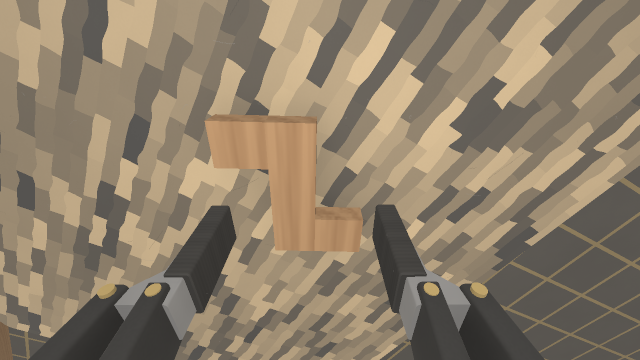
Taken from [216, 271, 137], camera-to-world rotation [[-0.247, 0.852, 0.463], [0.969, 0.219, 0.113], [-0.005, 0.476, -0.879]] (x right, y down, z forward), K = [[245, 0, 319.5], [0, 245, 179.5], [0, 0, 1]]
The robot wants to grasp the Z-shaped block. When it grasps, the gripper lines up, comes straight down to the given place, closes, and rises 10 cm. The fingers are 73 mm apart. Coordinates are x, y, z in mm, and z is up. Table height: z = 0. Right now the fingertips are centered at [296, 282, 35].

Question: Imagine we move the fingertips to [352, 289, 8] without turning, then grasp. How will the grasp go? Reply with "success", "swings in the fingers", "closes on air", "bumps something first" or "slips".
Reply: closes on air

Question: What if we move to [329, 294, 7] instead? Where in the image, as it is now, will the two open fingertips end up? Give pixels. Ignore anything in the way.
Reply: [259, 236] and [364, 236]
